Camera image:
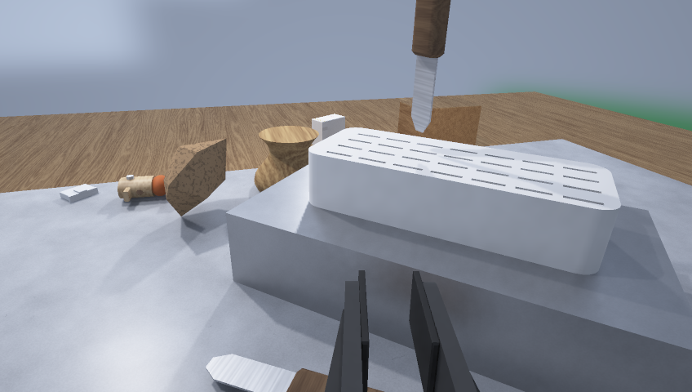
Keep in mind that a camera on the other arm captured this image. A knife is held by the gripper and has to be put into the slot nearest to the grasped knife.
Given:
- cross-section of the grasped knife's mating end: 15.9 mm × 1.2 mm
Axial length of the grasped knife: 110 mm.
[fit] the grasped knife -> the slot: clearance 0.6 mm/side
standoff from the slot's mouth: 12.9 mm
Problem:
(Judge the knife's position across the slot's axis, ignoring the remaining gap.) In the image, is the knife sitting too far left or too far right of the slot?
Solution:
Left
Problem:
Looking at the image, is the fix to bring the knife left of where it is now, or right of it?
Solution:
The fix is to bring it right.
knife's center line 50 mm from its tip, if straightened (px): (428, 45)
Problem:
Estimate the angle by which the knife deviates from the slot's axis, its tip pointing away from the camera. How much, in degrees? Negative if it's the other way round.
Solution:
3
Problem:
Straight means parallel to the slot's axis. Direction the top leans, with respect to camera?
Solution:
Toward the camera.
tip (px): (419, 131)
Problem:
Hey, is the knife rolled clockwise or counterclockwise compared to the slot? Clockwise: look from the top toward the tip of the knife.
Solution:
clockwise
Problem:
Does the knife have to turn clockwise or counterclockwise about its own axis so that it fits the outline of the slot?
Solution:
counterclockwise
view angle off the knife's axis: 72°
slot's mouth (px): (423, 152)
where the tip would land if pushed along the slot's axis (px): (417, 151)
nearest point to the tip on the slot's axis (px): (425, 132)
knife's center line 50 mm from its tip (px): (428, 45)
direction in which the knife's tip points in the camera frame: [-0.02, 0.89, 0.46]
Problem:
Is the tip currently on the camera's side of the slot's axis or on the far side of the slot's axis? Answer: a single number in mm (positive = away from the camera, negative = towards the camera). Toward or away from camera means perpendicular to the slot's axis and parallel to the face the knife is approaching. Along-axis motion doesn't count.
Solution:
0.9
